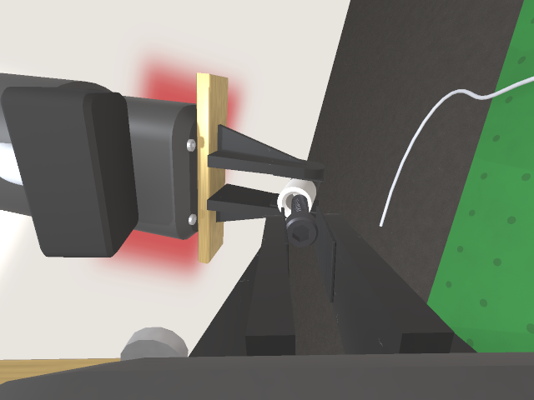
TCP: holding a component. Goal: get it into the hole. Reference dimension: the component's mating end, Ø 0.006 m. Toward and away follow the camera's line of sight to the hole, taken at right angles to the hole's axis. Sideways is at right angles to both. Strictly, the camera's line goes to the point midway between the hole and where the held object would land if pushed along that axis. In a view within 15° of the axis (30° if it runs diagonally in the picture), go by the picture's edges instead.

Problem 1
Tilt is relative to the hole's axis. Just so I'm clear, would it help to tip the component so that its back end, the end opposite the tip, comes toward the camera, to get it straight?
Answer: No

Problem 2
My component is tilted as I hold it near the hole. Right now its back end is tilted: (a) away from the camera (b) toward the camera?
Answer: b

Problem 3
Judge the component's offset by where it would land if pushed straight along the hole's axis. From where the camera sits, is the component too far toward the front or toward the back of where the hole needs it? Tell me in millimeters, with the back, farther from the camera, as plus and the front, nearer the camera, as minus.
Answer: -4.4 mm

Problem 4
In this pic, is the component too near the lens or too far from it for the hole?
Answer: Too near

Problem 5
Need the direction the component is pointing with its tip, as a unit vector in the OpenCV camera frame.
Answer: [0.10, -0.33, 0.94]

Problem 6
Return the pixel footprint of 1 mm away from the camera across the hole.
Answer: 2.3

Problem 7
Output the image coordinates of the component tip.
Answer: (299, 201)

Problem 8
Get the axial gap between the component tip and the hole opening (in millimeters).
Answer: 6.1

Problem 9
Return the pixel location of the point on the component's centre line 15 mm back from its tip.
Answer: (300, 217)

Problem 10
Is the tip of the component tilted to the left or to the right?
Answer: The tip is tilted to the left.

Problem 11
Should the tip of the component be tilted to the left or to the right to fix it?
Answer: The tip should be tilted to the right.

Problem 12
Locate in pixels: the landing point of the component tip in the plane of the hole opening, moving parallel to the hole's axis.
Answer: (302, 196)

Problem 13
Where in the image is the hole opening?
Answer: (294, 203)

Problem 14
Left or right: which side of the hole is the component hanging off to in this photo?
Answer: right

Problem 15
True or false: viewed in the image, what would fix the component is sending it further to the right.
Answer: False
